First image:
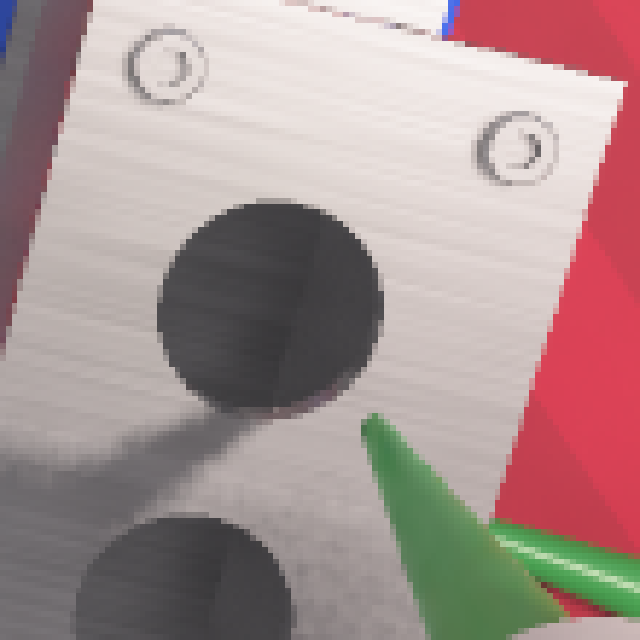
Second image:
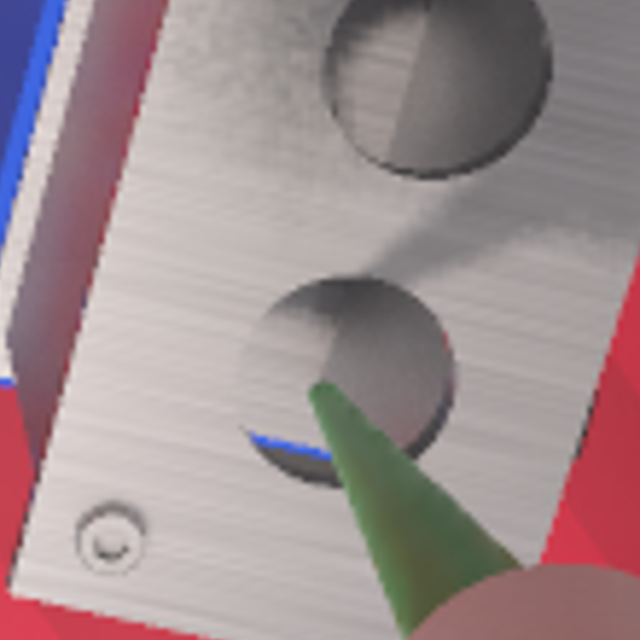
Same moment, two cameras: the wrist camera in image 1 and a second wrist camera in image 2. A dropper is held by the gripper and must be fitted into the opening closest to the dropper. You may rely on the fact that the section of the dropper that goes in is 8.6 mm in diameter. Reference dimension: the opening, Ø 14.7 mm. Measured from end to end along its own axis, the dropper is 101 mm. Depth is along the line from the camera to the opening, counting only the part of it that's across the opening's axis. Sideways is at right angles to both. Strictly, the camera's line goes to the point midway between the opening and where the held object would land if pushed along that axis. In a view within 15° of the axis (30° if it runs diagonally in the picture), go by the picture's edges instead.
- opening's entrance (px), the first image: [270, 311]
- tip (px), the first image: [373, 427]
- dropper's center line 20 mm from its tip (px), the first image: [441, 542]
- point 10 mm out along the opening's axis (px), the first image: [296, 350]
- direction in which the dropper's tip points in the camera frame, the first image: [0.01, -0.27, 0.96]
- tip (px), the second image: [322, 394]
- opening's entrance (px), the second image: [345, 382]
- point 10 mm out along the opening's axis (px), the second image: [374, 432]
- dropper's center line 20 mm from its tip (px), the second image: [395, 502]
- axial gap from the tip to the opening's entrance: 14 mm
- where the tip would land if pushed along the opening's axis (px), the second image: [284, 327]
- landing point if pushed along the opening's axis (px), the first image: [331, 368]
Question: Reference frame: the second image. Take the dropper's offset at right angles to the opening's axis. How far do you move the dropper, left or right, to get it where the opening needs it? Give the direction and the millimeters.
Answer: 2 mm right
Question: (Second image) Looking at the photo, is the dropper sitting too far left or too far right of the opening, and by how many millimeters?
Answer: Too far left, 2 mm
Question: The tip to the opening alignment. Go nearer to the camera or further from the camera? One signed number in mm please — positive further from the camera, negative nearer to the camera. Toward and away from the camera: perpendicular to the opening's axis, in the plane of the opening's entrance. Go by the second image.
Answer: 5
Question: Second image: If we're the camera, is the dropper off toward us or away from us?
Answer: toward us
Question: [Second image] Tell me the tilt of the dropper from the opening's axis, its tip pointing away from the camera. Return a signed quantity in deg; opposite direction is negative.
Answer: 0.9
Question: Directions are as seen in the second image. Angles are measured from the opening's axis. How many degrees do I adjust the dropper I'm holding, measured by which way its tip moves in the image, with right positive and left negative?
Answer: 1.5°
